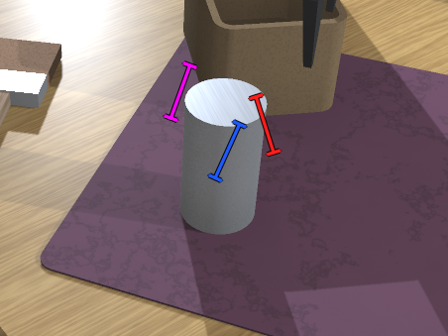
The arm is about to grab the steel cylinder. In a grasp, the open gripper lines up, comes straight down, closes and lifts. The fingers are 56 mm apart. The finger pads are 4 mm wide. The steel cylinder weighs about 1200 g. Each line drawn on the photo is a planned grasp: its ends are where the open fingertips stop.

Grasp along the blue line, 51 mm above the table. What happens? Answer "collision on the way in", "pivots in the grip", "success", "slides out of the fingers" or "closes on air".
success
